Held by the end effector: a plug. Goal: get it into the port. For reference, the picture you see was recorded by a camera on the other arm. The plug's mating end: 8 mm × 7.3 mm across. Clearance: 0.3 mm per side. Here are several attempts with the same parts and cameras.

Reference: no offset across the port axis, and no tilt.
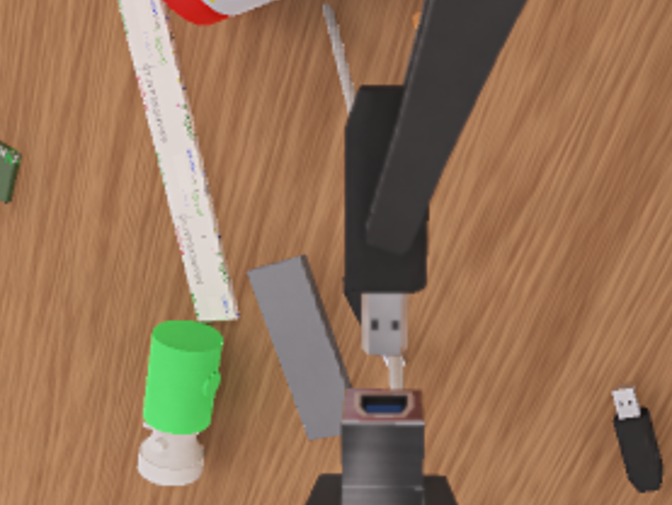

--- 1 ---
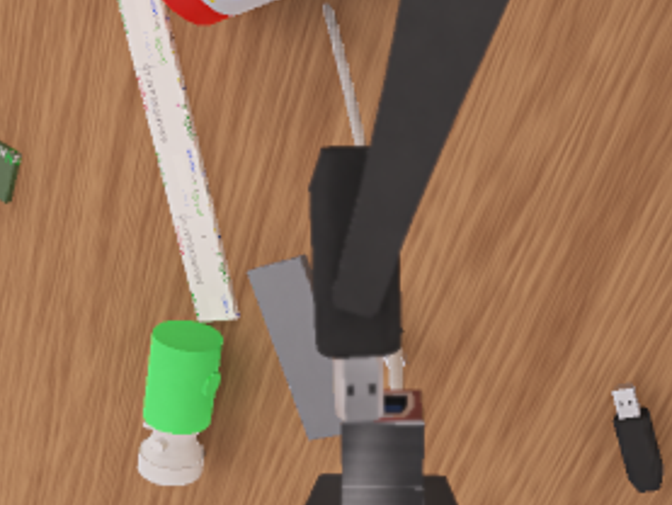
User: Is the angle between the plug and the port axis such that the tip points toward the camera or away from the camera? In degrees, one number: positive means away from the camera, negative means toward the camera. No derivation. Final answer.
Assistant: -4
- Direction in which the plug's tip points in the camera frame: [0.01, 0.95, 0.32]
